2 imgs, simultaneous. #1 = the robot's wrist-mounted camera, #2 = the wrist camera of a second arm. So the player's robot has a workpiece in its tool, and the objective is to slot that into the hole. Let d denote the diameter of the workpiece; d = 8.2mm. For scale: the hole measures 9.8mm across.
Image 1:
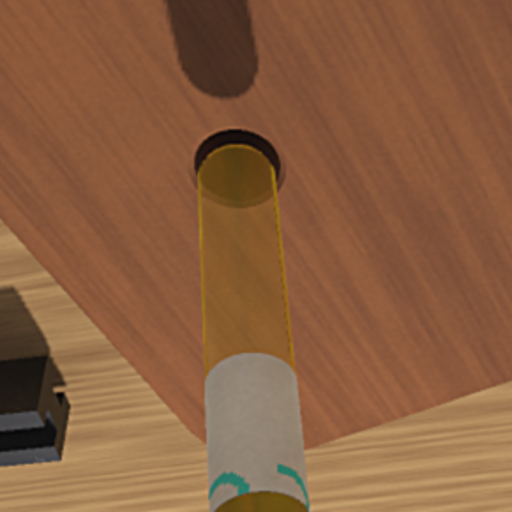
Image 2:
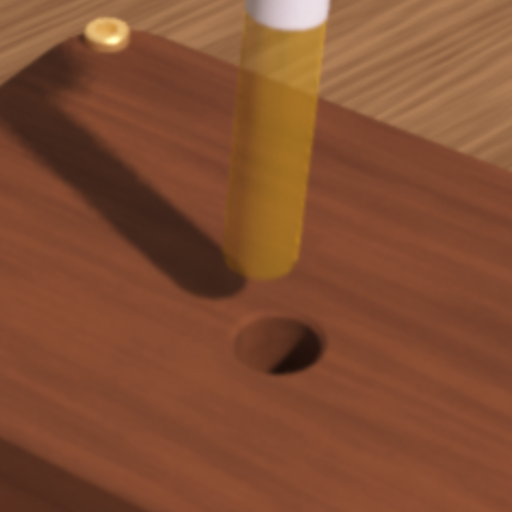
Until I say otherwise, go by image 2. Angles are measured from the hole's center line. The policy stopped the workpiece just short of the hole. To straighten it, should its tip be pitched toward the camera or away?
Its tip should be pitched away from the camera.
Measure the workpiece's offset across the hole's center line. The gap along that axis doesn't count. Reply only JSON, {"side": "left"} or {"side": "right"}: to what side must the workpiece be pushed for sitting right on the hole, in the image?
{"side": "right"}
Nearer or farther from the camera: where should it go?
nearer
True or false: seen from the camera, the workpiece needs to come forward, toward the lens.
True
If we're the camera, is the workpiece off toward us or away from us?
away from us
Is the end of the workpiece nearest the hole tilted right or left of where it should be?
left
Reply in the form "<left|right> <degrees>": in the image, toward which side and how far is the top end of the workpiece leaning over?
right 4
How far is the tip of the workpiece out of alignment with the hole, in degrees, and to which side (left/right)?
4 degrees, left
